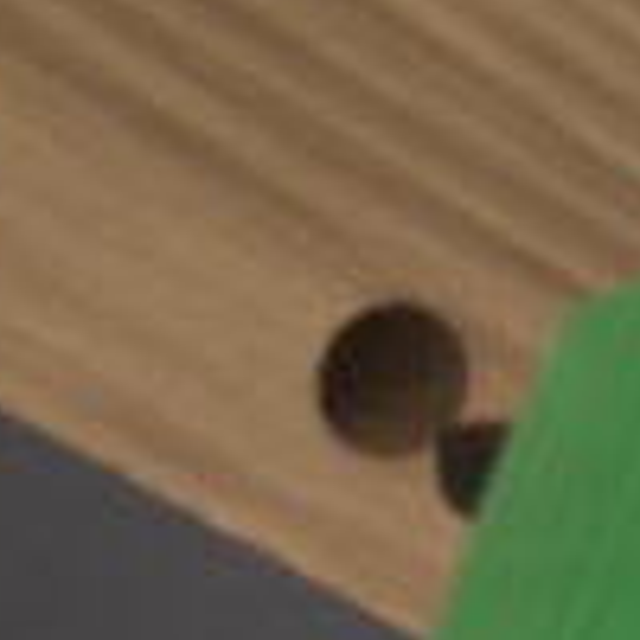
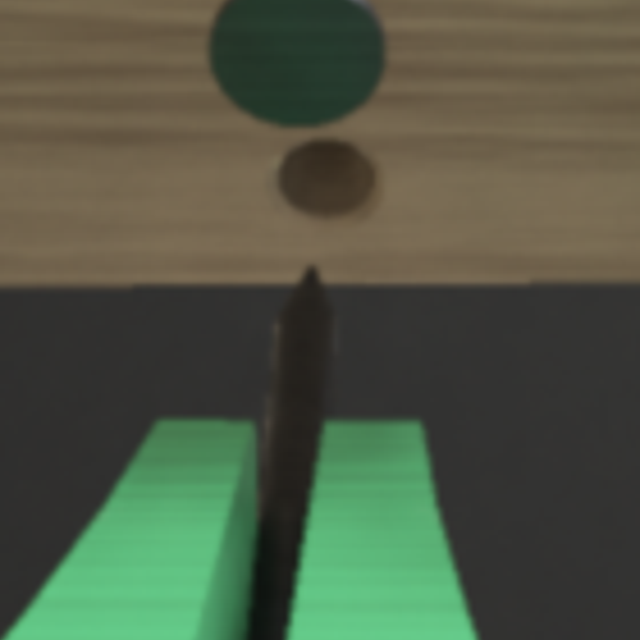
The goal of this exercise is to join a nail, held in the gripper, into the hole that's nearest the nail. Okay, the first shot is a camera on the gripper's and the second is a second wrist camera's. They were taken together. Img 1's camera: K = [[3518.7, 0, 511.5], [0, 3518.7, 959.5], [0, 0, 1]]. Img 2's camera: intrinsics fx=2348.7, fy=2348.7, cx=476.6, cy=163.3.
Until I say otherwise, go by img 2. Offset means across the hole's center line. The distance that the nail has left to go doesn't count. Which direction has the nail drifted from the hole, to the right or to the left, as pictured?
It has drifted to the left.
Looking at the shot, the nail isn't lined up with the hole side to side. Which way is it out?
Left
